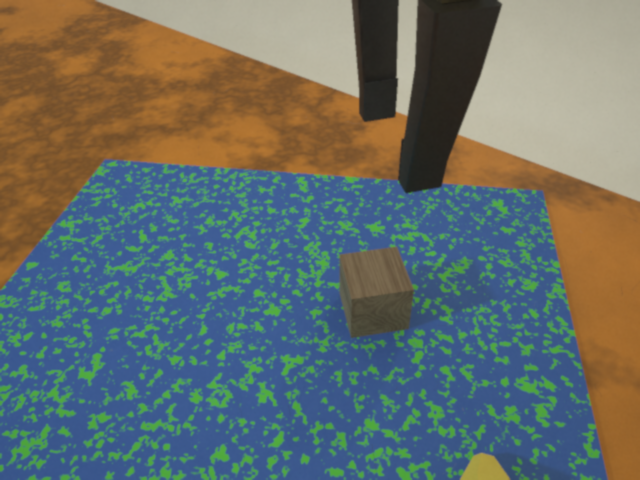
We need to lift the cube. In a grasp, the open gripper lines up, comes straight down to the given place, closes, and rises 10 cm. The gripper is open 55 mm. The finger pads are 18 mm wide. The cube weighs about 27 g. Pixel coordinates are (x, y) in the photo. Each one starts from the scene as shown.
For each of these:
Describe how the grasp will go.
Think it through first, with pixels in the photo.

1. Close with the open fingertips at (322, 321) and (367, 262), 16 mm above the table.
Way in: clear.
The fingers overlap it by 20 mm from their tips.
They meet a corner or a slope.
That's too steep for friction to hold.
Answer: It slips out as the fingers close.

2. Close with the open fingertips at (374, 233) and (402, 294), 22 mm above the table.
Way in: a finger hits the cube at (409, 278).
Answer: A finger hits the cube on the way in.

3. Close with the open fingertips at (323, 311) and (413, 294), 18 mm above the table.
Way in: clear.
The fingers overlap it by 17 mm from their tips.
Width at the pads: 35 mm
Once gripped, the pads press on it head-on.
Weight: about 27 g
Center of mass: (374, 291), 9 mm horizontally from the middle of where it's gripped
The pads can hold that.
Answer: It's held firmly, and lifts cleanly.
